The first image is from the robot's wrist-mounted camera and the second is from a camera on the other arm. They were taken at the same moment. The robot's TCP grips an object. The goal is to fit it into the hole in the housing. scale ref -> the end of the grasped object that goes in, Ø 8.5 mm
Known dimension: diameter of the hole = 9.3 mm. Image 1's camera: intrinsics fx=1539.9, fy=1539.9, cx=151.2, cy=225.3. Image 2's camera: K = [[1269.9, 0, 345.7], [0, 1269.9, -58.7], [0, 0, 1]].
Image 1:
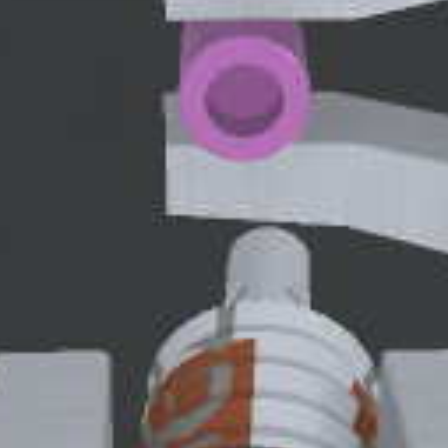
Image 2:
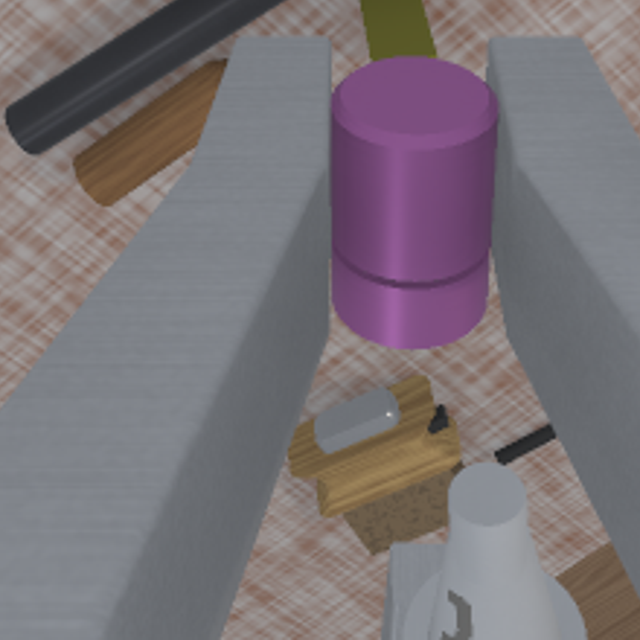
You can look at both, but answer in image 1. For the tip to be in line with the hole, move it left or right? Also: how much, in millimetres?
left, 1.8 mm

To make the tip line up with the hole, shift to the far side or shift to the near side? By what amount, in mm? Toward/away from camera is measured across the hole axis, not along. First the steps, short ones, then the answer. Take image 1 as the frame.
Image 1: tip at x=268, y=260, hole at x=244, y=101
Image 2: tip at x=487, y=493, hole at x=409, y=297
Let g be the gap along the axis, d the offset away from image 1's camera, and s the offset to the right in image 1
s ≈ 1.8 mm
In image 1 it looks 16.9 mm out along the axis: 0.35 g + 0.94 d - 0.01 s = 16.9
In image 2 it looks 19.9 mm out along the axis: 0.76 g + 0.65 s = 19.9
Solving: g = 24.6 mm, d = 8.8 mm
Answer: near side, 8.8 mm

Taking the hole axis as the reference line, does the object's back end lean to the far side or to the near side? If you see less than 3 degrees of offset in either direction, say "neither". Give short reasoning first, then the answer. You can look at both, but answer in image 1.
Tip at x=268, y=260
20 mm back along its center line: x=264, y=369
If it were straight, that would be at x=275, y=354
The difference has a component of 14.9 px to the far side
At about 9.2 px/mm, that's 14.9 / 9.2 = 1.6 mm
Its back end leans asin(1.6 / 20) = 5° that way, so its tip points to the near side
Answer: far side
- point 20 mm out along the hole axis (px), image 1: x=247, y=166
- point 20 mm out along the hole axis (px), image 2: x=405, y=444
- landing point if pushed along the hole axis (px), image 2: x=498, y=313
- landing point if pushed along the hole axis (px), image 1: x=263, y=169

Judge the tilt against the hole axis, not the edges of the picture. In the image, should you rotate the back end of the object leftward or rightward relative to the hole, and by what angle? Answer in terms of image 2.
Leftward, 5°

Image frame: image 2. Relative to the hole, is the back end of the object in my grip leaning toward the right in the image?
Yes
